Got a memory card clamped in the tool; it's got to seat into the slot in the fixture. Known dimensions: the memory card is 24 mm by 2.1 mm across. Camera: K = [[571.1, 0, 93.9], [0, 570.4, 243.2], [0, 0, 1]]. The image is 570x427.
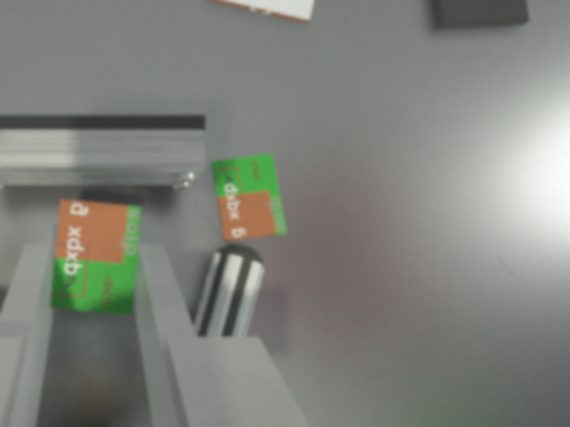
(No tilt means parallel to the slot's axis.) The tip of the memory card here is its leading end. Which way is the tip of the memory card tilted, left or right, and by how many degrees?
Right, 5 degrees

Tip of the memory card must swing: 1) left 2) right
1

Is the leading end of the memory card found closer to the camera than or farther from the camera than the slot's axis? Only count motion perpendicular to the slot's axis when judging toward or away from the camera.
Closer
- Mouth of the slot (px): (103, 177)
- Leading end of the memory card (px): (101, 203)
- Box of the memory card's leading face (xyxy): [60, 199, 141, 208]
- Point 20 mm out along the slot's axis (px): (103, 235)
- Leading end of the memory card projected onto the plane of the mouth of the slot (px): (101, 159)
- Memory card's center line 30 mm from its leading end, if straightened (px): (101, 304)
